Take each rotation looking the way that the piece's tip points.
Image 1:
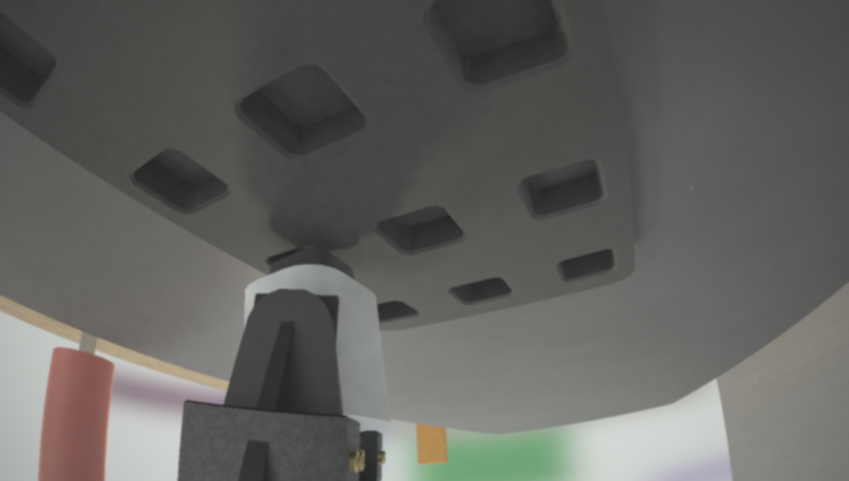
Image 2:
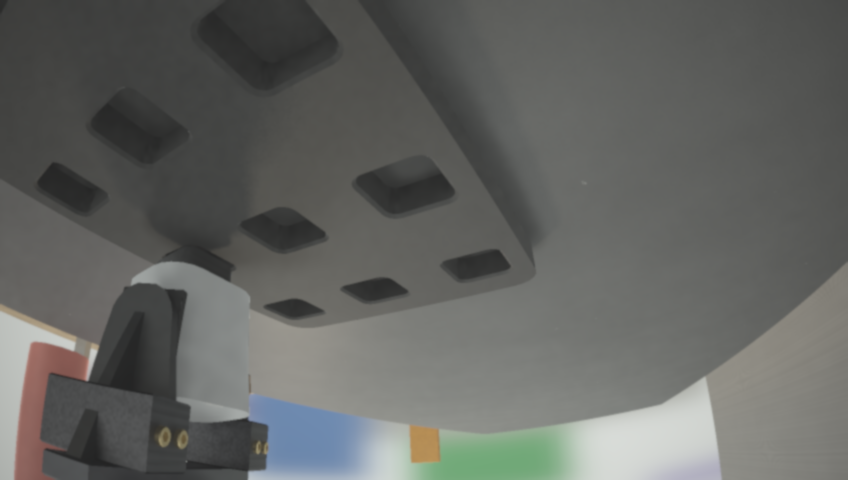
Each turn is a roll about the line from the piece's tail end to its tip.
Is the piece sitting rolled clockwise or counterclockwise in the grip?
counterclockwise
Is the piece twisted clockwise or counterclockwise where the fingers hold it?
counterclockwise
